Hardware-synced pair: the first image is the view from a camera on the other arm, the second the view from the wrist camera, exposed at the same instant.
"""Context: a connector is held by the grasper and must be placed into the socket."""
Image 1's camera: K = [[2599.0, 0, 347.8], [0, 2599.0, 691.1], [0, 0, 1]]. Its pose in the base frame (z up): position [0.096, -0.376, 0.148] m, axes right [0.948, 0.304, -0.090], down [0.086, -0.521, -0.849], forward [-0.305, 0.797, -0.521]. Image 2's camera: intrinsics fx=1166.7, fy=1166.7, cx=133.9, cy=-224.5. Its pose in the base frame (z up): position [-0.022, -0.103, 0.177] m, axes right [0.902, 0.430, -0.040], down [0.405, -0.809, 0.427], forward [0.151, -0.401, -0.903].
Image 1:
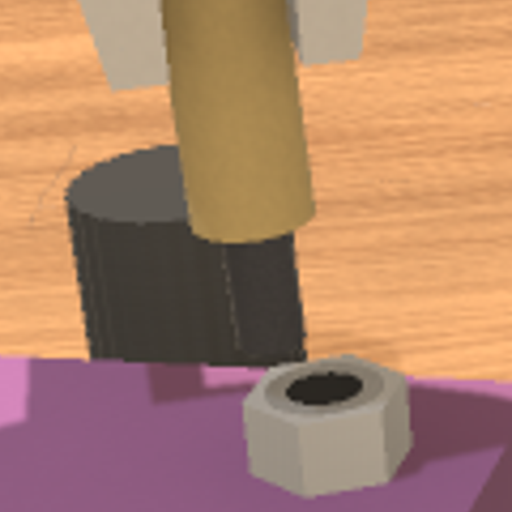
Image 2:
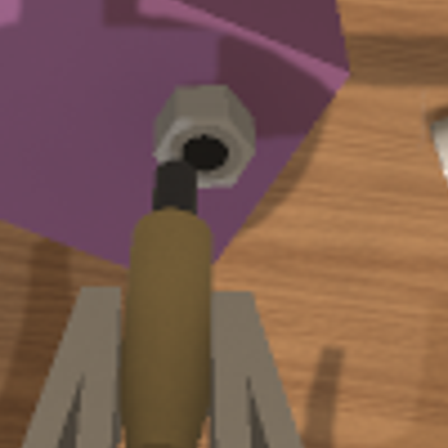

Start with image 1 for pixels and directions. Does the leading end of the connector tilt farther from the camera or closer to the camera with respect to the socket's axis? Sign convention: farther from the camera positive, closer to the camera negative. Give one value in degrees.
0
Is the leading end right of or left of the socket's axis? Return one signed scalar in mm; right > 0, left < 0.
-3.7
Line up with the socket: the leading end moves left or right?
right
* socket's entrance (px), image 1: (324, 388)
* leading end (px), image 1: (273, 349)
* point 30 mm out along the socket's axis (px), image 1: (285, 16)
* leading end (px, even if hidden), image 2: (176, 171)
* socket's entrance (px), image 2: (204, 153)
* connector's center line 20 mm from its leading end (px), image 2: (169, 302)
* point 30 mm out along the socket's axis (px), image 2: (208, 356)
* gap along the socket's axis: 3.8 mm
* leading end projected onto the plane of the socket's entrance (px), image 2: (176, 149)
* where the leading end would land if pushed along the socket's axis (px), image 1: (278, 392)
